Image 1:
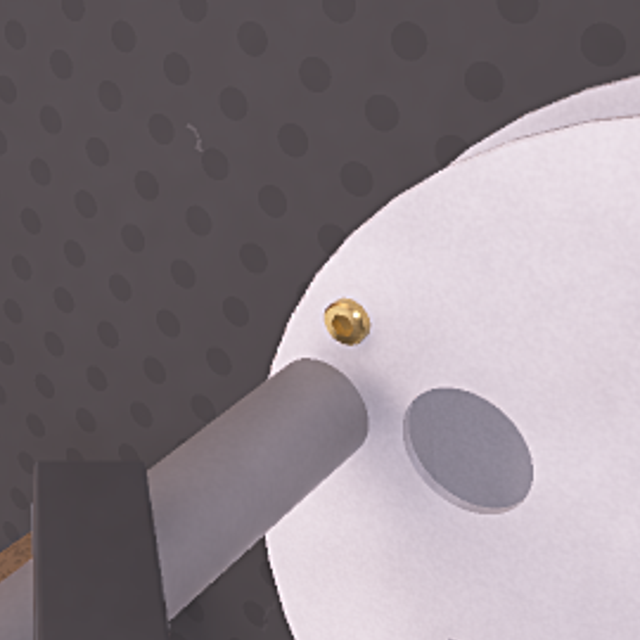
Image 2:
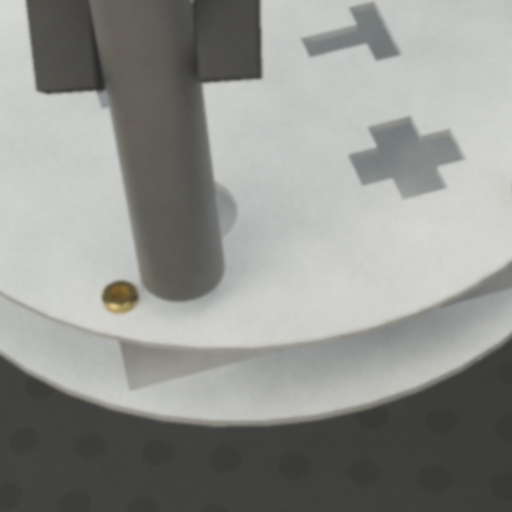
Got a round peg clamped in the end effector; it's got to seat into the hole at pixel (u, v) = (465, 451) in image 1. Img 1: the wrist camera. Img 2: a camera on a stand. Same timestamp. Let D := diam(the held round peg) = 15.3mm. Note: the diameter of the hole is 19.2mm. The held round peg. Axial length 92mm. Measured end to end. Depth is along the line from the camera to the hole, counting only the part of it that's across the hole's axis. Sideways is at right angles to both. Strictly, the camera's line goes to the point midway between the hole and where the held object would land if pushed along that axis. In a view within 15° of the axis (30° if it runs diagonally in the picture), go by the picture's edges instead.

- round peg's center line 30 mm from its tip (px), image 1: [192, 514]
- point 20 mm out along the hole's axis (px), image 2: [175, 136]
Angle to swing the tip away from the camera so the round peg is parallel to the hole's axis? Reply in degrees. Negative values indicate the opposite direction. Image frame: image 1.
0.0
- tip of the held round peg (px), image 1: [321, 407]
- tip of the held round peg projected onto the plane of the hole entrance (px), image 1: [344, 388]
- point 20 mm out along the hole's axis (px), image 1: [391, 526]
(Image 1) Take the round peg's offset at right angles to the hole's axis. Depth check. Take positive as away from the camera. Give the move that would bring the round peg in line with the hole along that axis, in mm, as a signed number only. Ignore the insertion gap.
-8.6
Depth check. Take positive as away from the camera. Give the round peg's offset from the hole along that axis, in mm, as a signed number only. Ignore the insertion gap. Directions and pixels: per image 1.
+8.6
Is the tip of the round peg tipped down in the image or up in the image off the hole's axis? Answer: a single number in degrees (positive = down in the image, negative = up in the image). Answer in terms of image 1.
0.0
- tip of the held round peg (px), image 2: [182, 269]
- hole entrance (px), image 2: [186, 213]
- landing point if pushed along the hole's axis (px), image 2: [185, 291]
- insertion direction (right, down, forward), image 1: [0.67, -0.32, 0.67]
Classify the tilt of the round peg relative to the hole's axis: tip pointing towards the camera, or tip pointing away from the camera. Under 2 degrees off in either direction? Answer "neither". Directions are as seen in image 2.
neither
